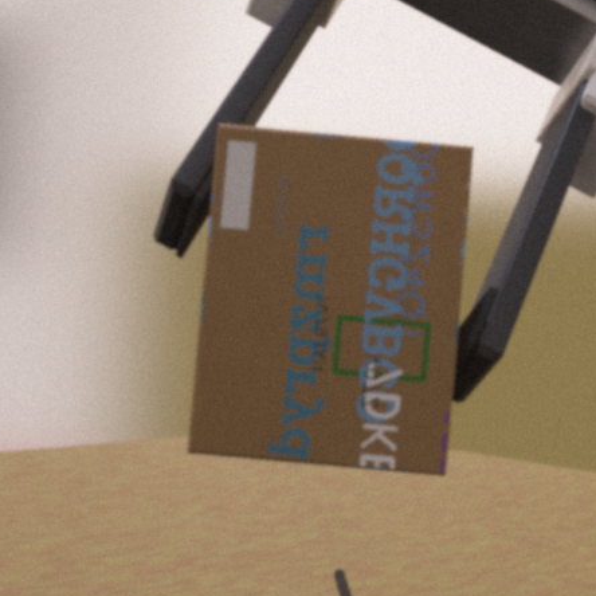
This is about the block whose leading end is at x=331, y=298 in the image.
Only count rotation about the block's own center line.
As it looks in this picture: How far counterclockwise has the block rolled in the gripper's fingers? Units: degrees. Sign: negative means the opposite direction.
+23

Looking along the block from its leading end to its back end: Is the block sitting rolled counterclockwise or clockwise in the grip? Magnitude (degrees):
Counterclockwise, 23°

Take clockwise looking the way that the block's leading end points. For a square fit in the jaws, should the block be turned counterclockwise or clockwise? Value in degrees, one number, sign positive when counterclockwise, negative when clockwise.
+23
